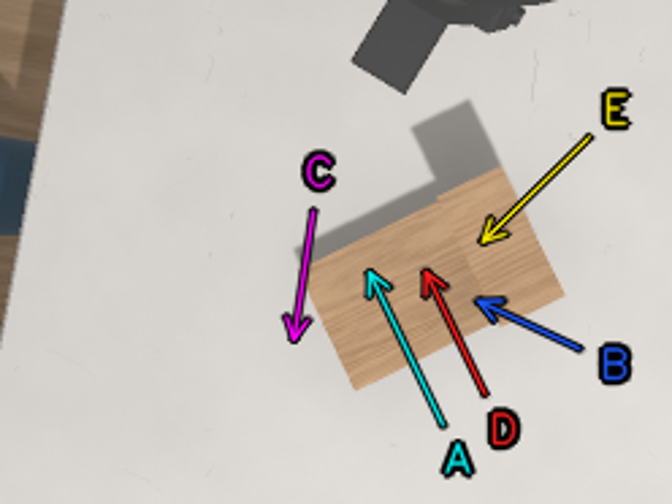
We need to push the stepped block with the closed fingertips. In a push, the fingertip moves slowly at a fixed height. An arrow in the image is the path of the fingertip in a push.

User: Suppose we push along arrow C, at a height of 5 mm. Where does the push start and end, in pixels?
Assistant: From (313, 210) to (294, 339)

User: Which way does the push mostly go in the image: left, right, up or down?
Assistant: down

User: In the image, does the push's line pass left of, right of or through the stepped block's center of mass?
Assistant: Left of it

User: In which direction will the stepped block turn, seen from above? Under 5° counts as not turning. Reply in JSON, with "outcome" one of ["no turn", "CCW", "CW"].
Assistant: {"outcome": "CCW"}
